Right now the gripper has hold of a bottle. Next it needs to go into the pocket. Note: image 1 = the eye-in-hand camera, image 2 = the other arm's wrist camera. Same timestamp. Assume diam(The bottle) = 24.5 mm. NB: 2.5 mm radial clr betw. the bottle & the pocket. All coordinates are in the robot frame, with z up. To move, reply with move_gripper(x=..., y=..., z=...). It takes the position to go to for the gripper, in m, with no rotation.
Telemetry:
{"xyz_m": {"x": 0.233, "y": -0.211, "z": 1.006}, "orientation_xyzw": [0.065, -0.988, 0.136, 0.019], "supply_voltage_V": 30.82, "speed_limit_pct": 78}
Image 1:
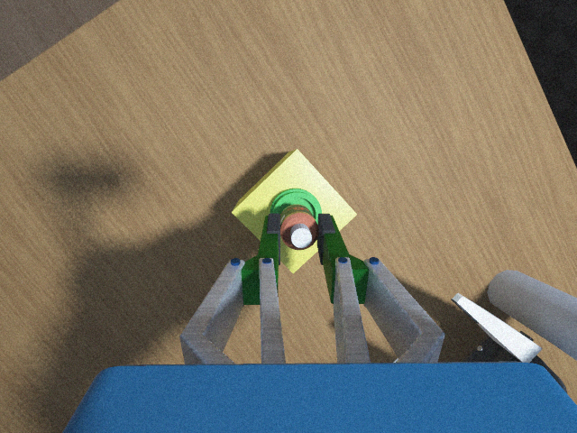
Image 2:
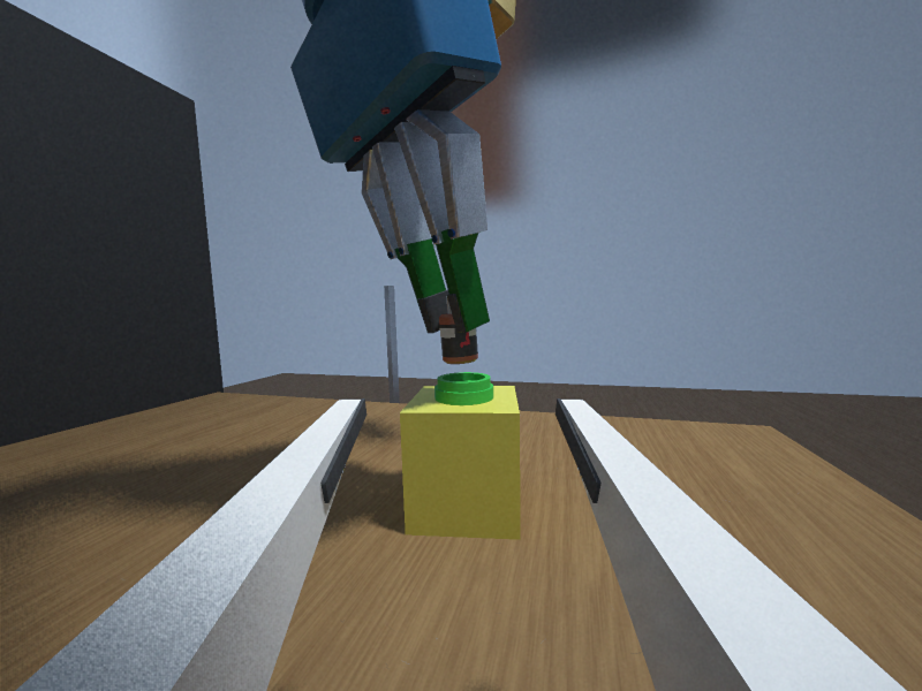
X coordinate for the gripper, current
0.233
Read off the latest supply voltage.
30.82 V
